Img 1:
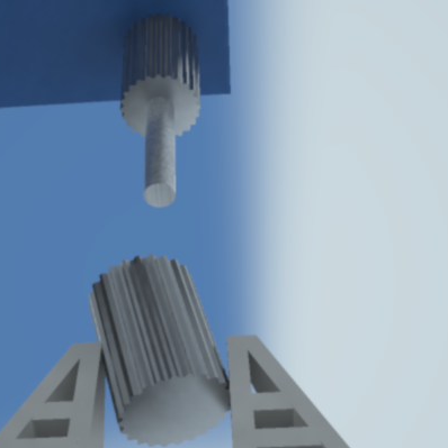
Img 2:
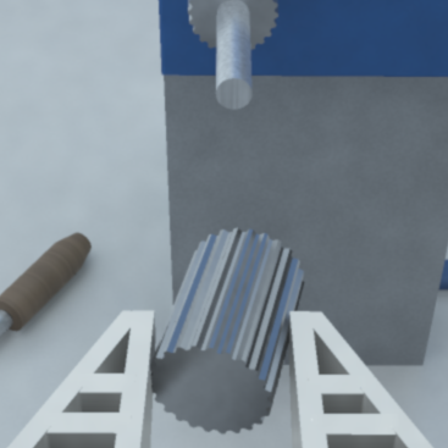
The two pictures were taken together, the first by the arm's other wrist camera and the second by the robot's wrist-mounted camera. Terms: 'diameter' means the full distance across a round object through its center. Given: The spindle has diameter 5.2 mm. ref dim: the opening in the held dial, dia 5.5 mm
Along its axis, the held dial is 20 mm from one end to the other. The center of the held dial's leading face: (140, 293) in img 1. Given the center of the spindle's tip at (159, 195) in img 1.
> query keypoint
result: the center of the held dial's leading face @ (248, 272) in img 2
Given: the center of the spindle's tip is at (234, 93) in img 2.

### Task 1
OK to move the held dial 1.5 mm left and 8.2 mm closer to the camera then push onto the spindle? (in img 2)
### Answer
No. Swing the held dial's back end 13.4 deg right, pivoting on its leading end. Then make that move, and slide it straight on.
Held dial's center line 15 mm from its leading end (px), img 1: (166, 378)
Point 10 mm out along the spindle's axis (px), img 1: (159, 238)
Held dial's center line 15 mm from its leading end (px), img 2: (220, 358)
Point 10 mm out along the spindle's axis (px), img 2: (234, 134)
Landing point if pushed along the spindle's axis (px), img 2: (245, 140)
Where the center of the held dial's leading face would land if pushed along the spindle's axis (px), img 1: (144, 157)

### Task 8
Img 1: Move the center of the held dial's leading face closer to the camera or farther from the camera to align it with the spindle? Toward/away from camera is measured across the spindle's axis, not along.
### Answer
Farther

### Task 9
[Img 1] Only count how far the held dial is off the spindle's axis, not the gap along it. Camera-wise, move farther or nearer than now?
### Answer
Farther
